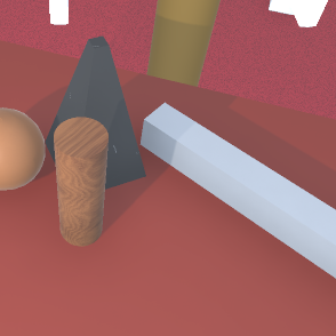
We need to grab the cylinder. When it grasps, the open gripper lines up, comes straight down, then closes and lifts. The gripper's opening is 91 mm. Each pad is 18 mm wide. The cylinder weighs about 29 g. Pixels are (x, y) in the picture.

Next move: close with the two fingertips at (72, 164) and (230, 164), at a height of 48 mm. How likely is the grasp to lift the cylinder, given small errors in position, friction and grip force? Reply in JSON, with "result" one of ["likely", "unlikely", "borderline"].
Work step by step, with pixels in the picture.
Way in: a finger hits the cylinder at (67, 129).
Answer: {"result": "unlikely"}
